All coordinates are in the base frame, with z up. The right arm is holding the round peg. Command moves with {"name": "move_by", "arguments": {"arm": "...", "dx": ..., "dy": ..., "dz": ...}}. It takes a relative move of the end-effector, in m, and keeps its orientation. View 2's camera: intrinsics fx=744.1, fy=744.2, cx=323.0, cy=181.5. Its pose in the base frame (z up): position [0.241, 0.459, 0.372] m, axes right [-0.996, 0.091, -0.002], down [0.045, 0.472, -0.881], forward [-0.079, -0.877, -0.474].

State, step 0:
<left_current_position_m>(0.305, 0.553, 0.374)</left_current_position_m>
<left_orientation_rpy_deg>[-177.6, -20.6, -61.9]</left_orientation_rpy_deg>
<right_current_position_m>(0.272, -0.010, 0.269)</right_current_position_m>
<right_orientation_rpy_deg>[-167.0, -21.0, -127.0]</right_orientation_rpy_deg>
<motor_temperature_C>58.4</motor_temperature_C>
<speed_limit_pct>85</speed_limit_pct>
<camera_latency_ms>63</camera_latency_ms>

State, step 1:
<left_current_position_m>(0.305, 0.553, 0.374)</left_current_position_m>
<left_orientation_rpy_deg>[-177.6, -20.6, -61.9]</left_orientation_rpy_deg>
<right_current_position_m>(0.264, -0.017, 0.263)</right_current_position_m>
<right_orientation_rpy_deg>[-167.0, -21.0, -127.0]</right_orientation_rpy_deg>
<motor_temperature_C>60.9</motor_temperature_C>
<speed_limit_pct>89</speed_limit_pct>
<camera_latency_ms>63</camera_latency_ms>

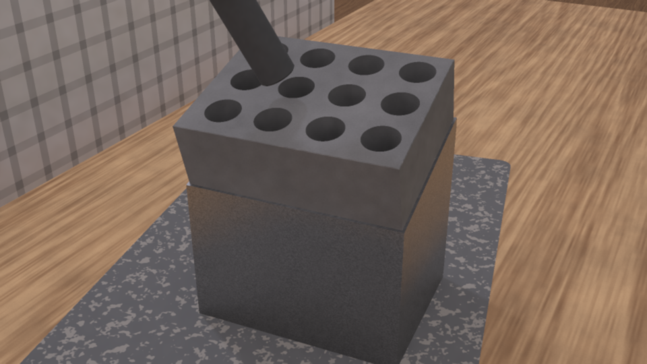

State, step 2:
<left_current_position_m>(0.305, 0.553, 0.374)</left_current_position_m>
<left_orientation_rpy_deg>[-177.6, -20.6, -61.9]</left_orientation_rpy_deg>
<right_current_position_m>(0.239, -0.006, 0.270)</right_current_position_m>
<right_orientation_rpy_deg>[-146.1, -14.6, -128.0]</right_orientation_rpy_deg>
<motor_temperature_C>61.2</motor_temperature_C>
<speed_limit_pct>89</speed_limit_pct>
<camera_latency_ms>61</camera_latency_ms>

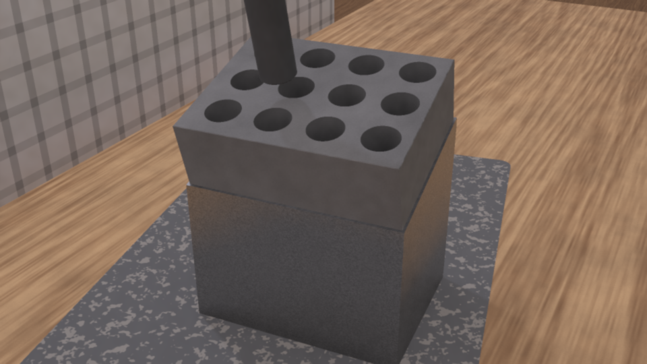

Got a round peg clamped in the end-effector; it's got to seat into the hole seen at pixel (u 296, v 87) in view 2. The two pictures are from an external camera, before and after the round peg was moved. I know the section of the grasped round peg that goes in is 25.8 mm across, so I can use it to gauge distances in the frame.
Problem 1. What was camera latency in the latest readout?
61 ms

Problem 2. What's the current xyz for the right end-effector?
(0.239, -0.006, 0.270)

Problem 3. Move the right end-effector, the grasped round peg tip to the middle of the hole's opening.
{"name": "move_by", "arguments": {"arm": "right", "dx": -0.013, "dy": -0.015, "dz": -0.014}}

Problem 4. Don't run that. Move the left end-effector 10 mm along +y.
{"name": "move_by", "arguments": {"arm": "left", "dx": 0.000, "dy": 0.010, "dz": 0.000}}
